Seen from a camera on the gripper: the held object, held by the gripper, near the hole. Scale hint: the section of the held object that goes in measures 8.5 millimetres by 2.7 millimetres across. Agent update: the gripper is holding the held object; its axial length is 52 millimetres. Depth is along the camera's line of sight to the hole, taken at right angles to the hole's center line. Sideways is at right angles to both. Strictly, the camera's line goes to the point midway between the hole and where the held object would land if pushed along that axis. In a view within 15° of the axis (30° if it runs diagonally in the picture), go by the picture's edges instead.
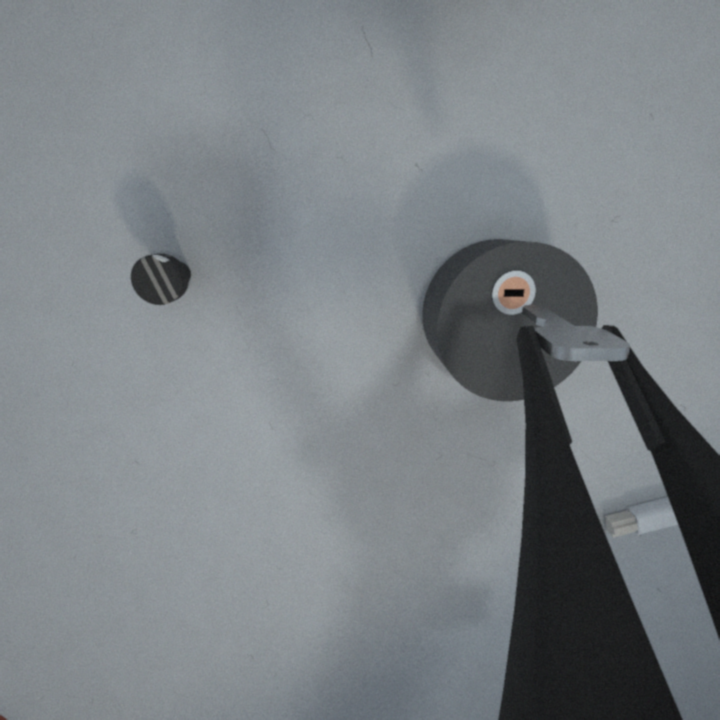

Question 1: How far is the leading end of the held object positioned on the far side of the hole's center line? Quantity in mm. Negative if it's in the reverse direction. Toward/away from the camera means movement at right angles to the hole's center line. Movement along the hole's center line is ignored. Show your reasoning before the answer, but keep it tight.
Leading end at (528, 308), hole at (514, 293)
Gap along the axis ≈ 25.8 mm
Pushed straight in, it lands at (503, 297)
Its miss has a component of 7.3 px towards the camera
Scale that way ≈ 2.11 px/mm
Offset = 7.3 / 2.11 = 3.5 mm
=> -3.5

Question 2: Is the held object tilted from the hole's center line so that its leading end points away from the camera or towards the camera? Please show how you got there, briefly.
If it were straight, the held object would be seen about 27° from end-on
It's seen about 25° from end-on
Its back end leans 27 - 25 = 2° towards the camera, so its leading end points away from the camera
=> Away

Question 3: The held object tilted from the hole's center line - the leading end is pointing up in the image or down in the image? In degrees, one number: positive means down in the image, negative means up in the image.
-5

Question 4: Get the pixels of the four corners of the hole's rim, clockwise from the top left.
(504, 289), (524, 289), (523, 296), (503, 296)

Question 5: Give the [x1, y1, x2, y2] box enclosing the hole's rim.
[503, 289, 524, 296]

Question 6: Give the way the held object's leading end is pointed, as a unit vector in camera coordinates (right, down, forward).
[0.01, -0.36, 0.93]
